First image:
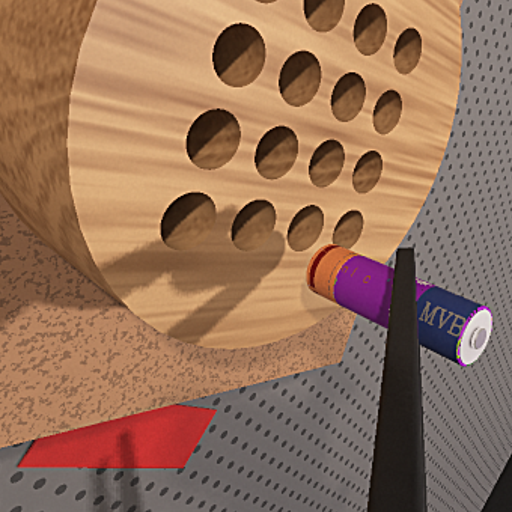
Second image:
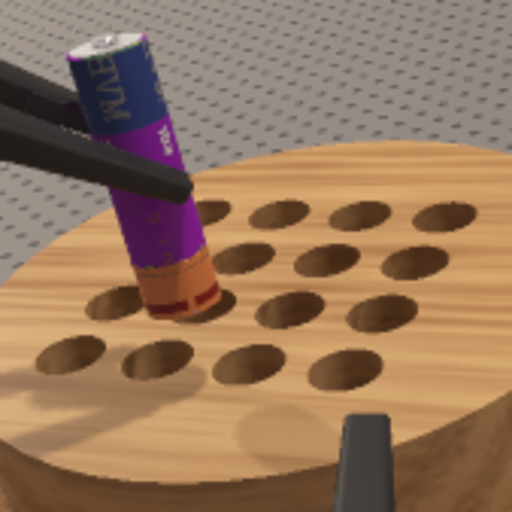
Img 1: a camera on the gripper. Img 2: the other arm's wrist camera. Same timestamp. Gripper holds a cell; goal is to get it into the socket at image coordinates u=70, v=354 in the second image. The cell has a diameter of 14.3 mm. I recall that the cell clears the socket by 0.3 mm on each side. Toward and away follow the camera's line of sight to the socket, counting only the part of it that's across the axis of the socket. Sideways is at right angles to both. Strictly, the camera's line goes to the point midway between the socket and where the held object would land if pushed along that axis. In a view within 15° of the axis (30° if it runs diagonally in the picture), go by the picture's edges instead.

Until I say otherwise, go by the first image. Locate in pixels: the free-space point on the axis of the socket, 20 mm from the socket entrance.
[243, 252]
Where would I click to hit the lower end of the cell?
[325, 268]
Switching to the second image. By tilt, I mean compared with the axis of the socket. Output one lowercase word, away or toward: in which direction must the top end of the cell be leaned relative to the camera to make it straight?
toward
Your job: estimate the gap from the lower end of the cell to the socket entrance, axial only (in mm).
17 mm
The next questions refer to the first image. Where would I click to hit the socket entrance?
[189, 221]
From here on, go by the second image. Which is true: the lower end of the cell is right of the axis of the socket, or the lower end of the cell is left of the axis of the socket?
right
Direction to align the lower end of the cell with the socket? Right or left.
left
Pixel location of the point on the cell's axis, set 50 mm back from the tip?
[105, 44]
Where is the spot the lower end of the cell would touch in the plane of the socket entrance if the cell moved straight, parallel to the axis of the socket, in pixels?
[205, 379]
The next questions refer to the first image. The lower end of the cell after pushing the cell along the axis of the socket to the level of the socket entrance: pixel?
[284, 246]
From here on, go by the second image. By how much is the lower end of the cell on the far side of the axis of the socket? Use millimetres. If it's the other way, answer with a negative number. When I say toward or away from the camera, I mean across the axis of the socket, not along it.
-25
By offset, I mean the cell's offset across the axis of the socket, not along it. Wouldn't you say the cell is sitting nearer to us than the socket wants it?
Yes
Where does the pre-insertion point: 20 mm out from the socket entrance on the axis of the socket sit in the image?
[42, 269]
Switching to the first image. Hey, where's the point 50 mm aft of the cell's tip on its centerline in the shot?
[476, 336]
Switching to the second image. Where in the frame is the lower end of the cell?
[184, 304]
